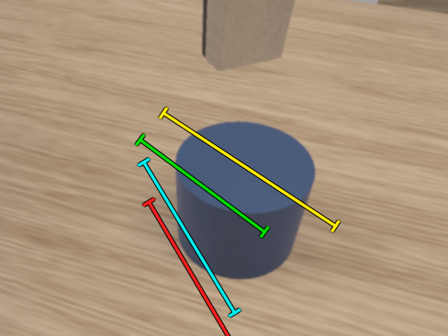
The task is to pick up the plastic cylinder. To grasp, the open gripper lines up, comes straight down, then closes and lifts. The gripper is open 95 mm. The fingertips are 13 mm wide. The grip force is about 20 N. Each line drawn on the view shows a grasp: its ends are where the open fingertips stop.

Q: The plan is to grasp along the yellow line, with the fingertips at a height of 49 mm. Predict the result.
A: The fingers miss it, and close on air.
